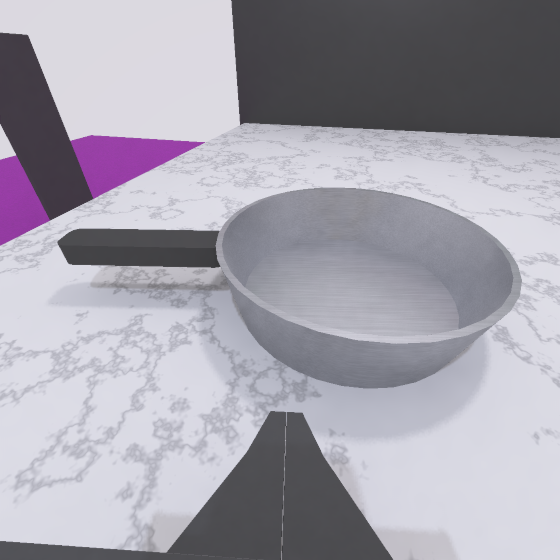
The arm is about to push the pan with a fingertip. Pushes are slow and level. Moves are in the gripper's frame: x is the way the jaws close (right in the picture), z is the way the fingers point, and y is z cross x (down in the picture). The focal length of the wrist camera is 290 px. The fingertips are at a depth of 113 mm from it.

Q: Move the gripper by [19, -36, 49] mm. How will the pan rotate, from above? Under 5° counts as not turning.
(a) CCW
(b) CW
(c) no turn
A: c

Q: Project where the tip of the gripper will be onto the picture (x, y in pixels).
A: [323, 313]

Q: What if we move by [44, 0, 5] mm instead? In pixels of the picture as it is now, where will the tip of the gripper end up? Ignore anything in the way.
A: [396, 419]

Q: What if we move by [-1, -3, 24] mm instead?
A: [284, 387]

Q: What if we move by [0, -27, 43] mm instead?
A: [289, 329]
